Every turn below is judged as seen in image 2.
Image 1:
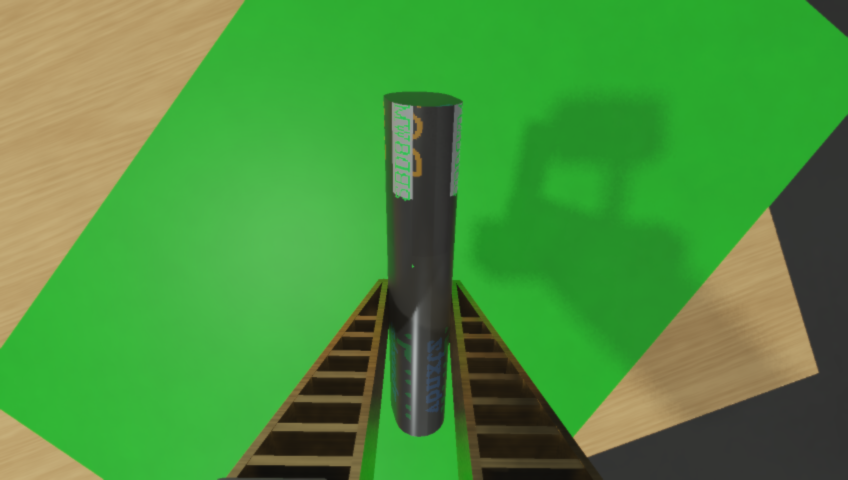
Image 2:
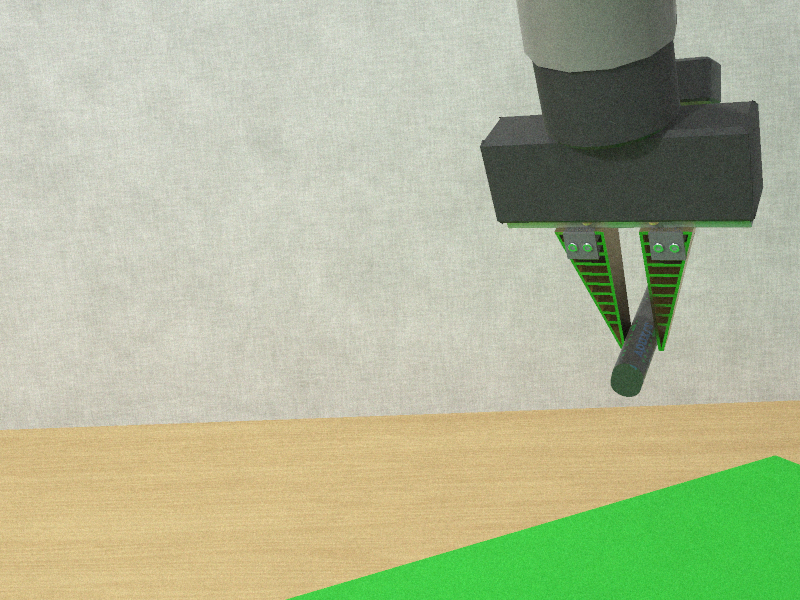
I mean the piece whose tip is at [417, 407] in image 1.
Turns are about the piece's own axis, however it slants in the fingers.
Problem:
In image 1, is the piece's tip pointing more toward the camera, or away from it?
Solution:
Away
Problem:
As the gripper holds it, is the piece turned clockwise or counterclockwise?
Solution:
Clockwise
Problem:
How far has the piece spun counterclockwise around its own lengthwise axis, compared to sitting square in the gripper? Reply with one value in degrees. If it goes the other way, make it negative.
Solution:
-17
